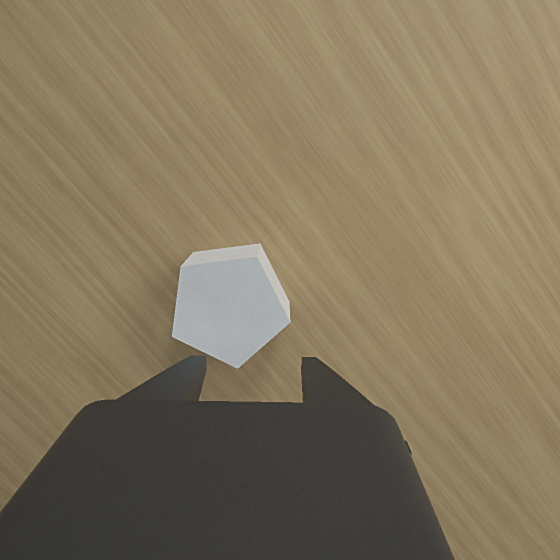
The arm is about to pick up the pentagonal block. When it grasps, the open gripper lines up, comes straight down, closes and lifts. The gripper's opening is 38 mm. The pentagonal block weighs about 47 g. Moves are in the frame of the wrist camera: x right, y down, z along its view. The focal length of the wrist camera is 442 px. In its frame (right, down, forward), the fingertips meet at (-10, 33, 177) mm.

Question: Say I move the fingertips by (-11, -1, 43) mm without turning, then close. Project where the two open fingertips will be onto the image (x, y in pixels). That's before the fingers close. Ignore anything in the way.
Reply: (198, 345) and (274, 346)

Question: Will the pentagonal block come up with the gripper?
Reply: No.

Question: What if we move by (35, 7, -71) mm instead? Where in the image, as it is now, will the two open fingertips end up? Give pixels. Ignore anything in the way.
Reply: (302, 445) and (461, 448)

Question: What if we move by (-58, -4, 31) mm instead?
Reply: (94, 341) and (174, 342)

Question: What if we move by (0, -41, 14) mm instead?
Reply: (211, 260) and (299, 261)

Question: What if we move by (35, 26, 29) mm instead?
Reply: (292, 406) and (373, 408)

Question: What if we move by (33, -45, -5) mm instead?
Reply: (289, 249) and (387, 251)

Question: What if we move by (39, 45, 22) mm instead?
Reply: (301, 454) and (385, 455)

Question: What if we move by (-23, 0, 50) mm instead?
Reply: (177, 344) and (251, 345)
